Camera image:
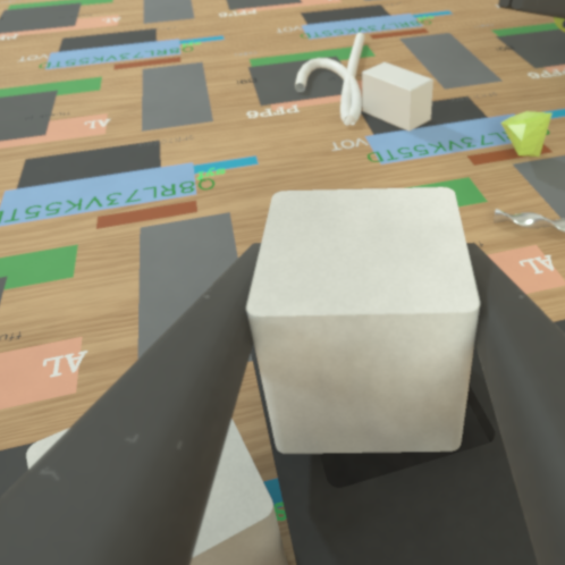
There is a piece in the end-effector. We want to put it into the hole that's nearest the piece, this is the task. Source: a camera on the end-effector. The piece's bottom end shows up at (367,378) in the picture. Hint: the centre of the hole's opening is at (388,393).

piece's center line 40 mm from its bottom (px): (363,264)
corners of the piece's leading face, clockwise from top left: (292,321), (442,318), (462,450), (274,453)
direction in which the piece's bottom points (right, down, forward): [0.03, 0.78, 0.63]
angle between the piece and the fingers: 78 degrees
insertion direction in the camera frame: [0.01, 0.75, 0.66]
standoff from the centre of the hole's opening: 9 mm
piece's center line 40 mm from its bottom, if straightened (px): (366,269)
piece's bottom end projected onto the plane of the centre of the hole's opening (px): (368,397)
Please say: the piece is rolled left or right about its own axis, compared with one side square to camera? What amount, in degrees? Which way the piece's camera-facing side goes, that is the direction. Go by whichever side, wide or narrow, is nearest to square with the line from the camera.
left, 1 degree
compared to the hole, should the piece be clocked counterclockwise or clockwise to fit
counterclockwise
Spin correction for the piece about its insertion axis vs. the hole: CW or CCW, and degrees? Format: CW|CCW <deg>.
CCW 17
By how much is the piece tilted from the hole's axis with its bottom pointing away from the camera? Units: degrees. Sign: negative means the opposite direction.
-2
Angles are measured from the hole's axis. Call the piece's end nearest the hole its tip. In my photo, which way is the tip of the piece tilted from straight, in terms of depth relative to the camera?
Toward the camera
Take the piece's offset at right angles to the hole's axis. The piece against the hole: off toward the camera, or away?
toward the camera
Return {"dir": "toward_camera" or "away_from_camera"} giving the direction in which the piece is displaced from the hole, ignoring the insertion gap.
{"dir": "toward_camera"}
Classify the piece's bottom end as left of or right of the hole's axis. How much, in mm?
left, 6 mm
